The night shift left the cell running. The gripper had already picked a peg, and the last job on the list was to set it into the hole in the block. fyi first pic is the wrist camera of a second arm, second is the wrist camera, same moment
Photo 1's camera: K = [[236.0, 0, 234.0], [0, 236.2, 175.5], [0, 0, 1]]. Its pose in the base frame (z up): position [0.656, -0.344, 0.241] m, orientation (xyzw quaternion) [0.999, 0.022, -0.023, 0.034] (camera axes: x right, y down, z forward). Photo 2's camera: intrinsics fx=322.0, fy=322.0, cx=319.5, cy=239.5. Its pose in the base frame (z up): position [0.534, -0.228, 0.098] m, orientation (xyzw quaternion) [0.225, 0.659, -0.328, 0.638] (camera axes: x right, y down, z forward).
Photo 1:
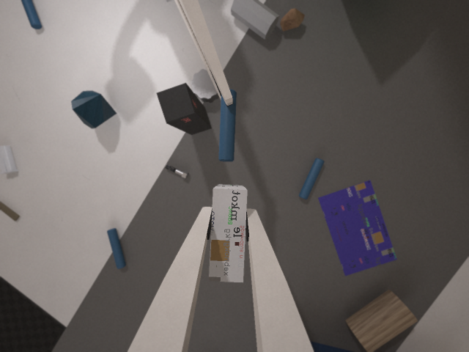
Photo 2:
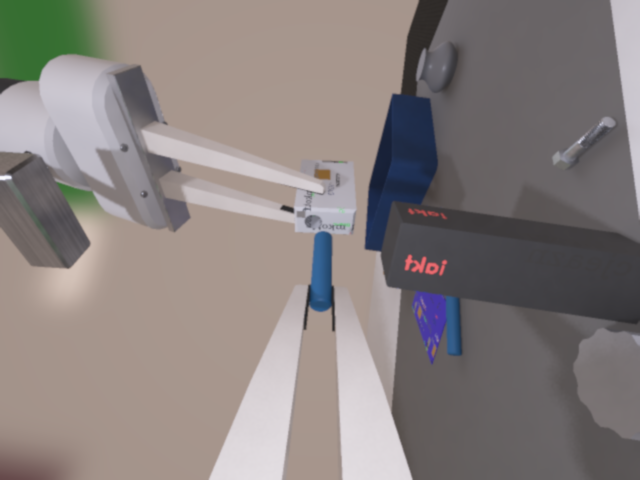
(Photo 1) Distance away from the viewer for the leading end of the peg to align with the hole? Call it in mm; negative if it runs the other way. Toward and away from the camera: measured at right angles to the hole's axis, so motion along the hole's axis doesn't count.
-5.8
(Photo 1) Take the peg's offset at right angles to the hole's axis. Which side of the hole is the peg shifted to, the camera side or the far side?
The far side, 5.8 mm.
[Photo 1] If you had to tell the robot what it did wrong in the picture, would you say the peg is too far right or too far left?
I'd say it's too far left.
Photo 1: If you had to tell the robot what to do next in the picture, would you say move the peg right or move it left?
I'd say move it right.
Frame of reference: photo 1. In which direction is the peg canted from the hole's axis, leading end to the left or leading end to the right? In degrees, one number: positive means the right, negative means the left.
0
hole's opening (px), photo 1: (229, 185)
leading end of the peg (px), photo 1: (226, 161)
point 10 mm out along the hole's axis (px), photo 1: (230, 168)
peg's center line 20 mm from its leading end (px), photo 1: (227, 127)
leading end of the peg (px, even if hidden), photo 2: (323, 236)
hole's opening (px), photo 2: (313, 221)
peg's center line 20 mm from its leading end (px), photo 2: (322, 266)
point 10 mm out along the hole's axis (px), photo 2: (312, 234)
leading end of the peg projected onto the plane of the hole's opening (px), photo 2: (324, 218)
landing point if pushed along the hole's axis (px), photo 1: (225, 185)
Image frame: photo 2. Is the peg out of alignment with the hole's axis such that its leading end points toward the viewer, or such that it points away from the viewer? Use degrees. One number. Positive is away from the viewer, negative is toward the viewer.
0
